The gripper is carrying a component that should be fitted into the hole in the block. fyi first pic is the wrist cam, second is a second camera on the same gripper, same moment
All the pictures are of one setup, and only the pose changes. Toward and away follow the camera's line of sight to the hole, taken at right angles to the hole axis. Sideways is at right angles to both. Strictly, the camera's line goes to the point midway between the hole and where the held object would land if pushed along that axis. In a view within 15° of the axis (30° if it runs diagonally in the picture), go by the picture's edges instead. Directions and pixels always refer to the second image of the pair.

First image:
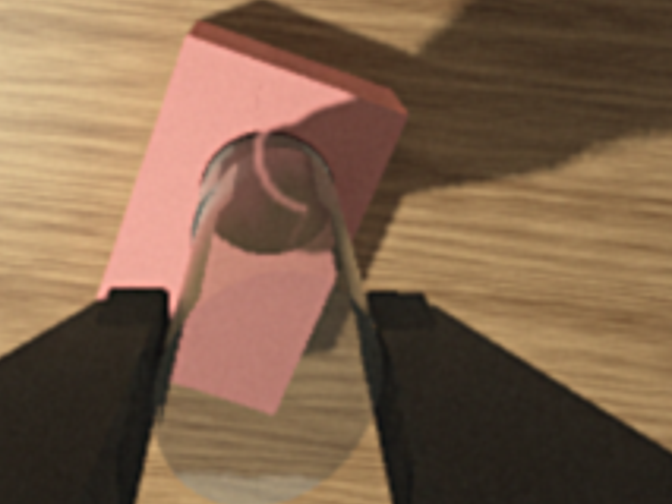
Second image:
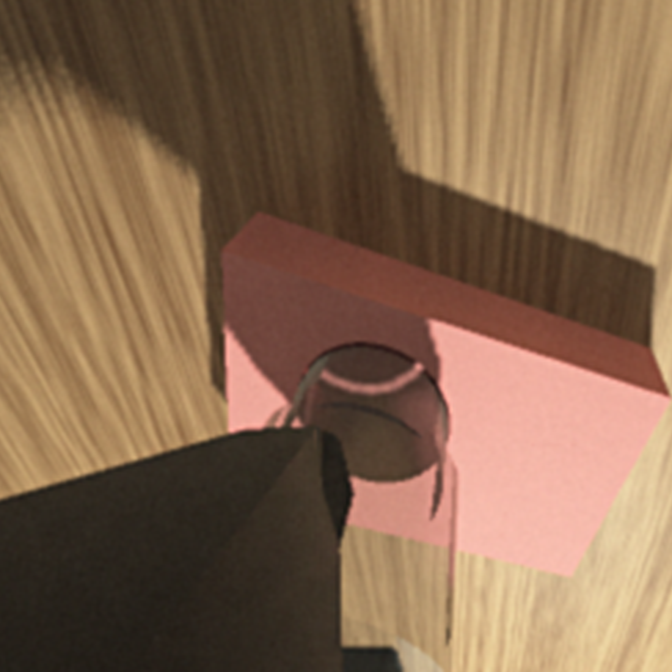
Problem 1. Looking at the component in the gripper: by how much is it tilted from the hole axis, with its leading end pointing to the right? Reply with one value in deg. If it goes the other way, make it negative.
0
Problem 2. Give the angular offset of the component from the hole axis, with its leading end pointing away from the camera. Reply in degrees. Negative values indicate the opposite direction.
0

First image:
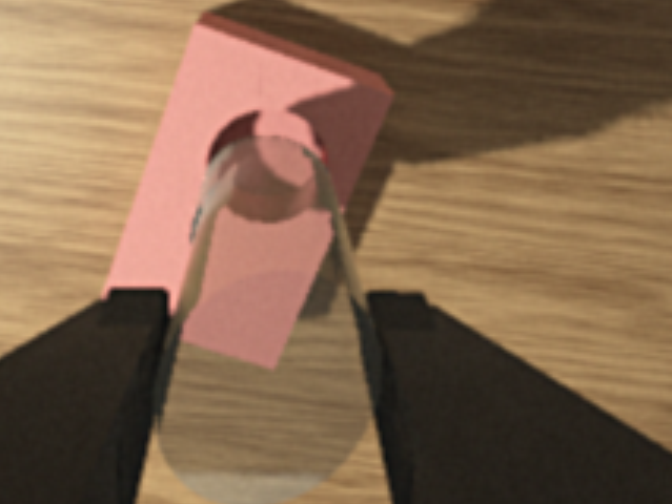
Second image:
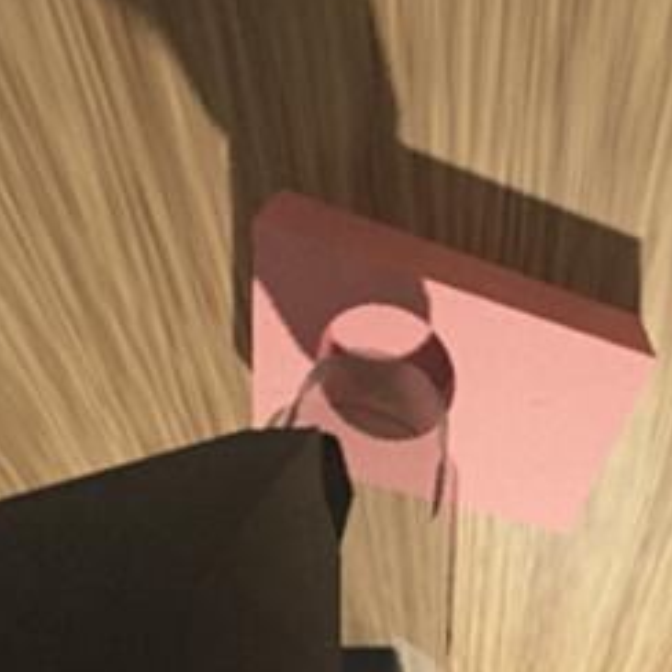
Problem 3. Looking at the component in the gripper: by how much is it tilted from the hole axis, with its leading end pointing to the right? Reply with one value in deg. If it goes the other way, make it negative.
0
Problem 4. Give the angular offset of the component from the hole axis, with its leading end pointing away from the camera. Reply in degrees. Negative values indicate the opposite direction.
0

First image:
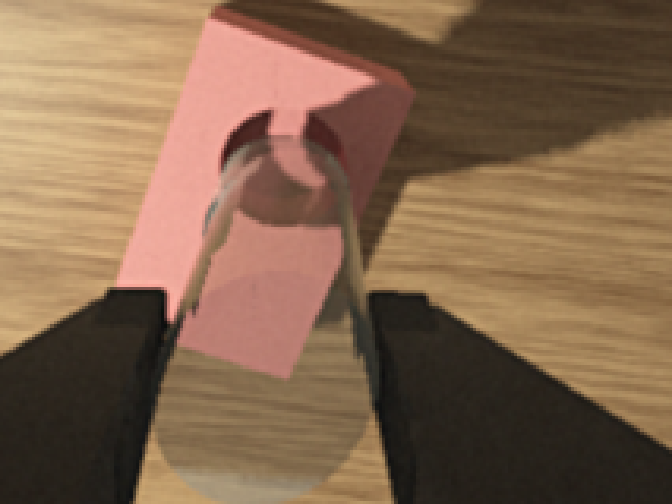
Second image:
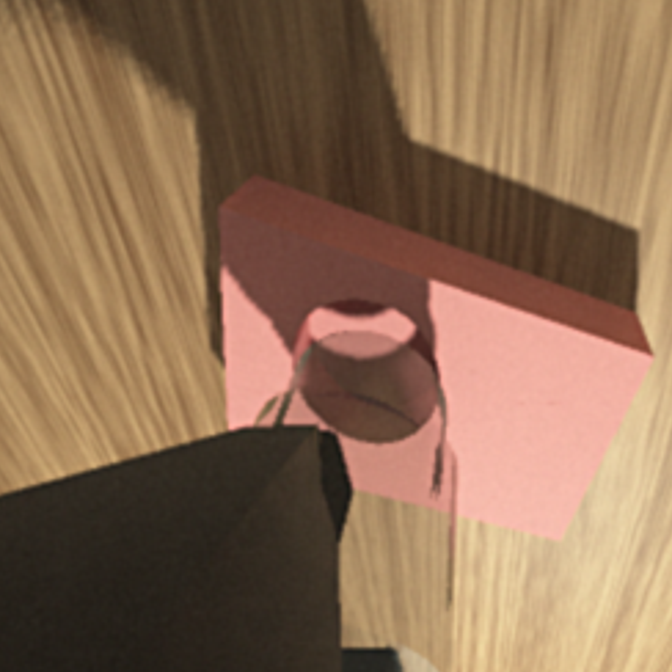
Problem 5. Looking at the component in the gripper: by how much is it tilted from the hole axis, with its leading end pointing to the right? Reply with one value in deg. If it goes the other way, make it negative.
-2
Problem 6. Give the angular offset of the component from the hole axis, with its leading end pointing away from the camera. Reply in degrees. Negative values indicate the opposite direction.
-3

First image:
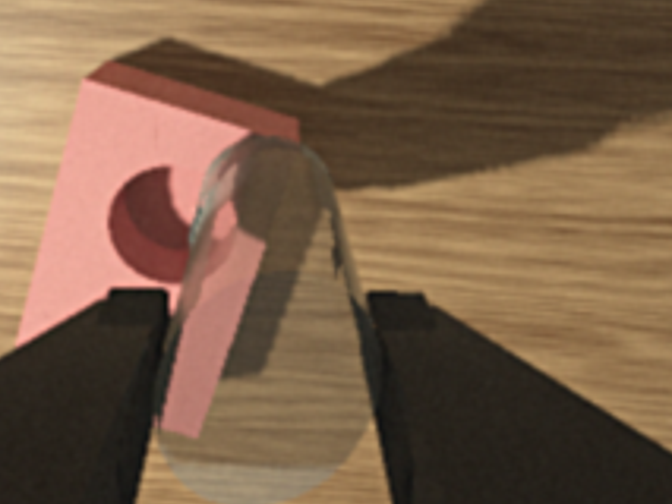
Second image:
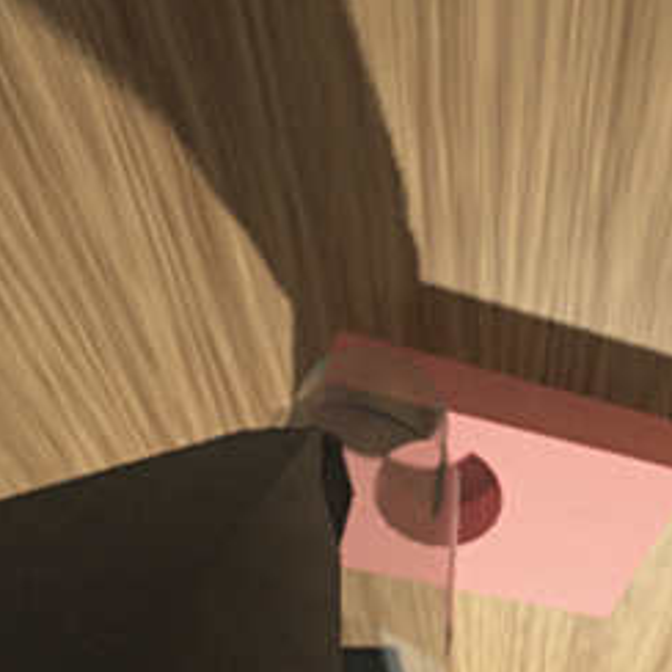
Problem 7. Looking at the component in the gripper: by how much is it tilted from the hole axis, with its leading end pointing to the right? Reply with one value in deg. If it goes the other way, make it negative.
-1
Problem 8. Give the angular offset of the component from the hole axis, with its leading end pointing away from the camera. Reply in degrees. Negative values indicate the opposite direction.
1

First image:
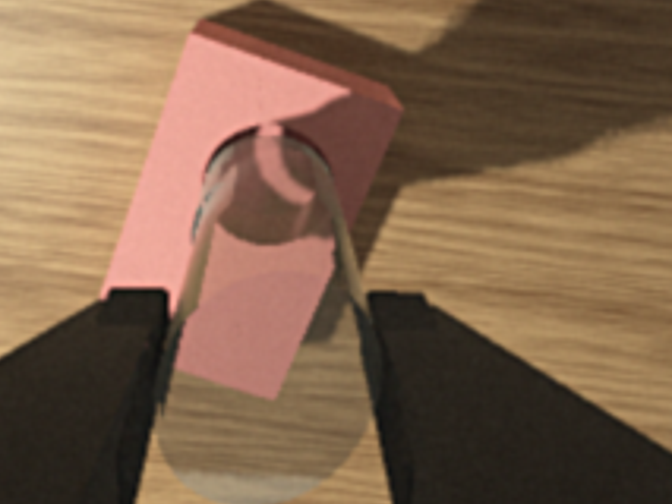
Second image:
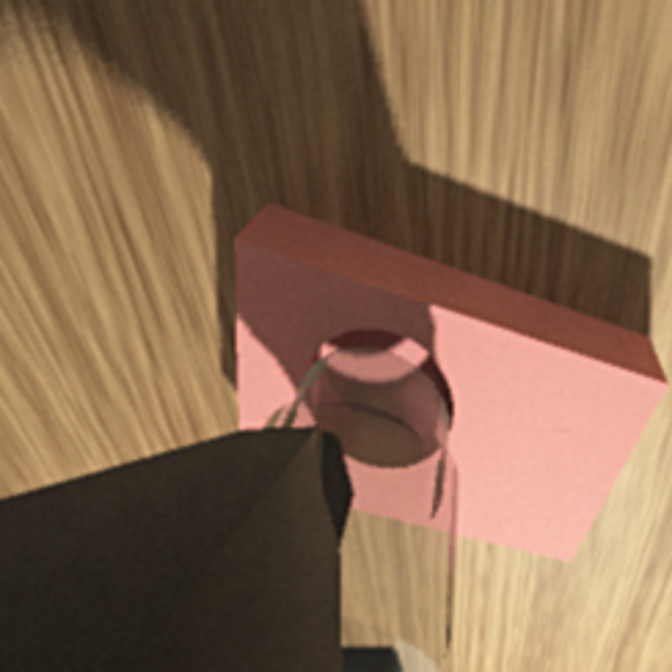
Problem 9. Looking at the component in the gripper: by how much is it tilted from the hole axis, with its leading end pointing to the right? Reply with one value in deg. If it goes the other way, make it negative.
0
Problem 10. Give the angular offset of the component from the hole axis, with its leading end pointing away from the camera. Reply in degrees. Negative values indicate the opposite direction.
0

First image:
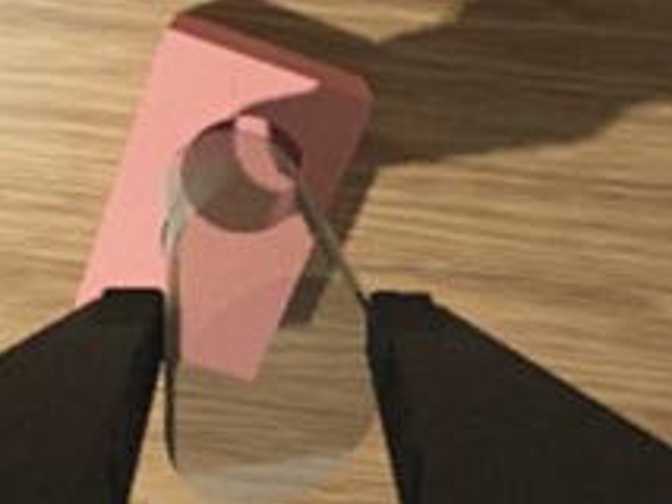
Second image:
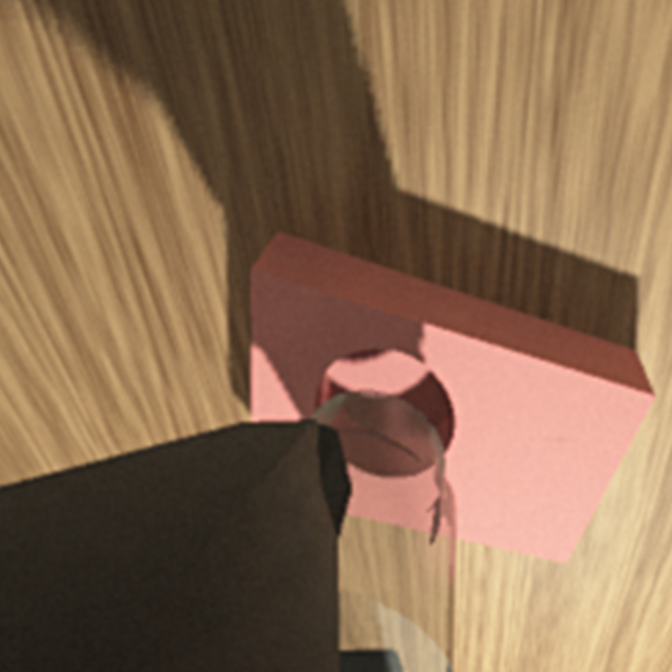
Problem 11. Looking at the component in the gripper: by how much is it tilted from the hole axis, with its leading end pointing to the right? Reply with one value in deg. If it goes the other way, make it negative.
3
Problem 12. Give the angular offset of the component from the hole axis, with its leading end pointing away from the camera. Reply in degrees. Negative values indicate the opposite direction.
9
